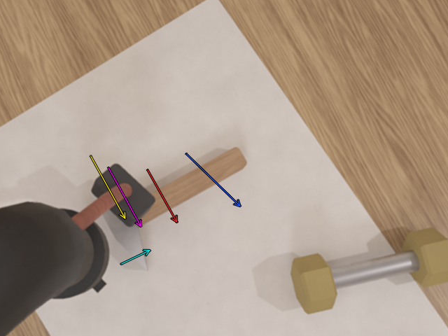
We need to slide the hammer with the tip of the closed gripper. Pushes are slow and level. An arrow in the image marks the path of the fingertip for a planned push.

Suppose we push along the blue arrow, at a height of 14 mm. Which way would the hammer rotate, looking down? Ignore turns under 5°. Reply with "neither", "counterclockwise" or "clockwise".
clockwise
